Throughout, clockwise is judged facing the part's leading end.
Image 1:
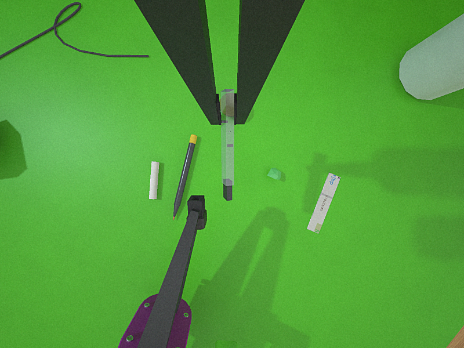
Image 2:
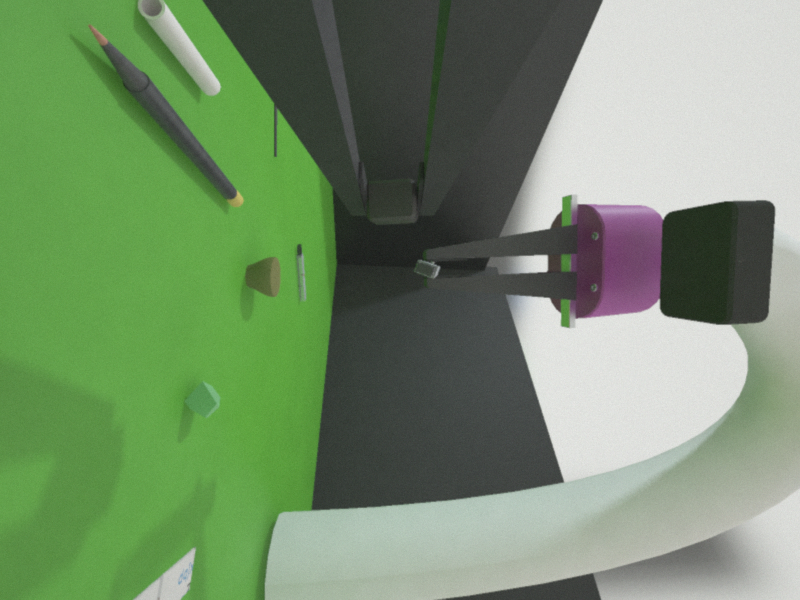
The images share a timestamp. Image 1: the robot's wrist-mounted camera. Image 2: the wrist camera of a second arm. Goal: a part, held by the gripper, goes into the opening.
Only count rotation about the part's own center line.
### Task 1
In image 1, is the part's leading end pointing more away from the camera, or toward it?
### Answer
Away
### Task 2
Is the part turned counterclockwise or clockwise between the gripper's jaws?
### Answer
Clockwise
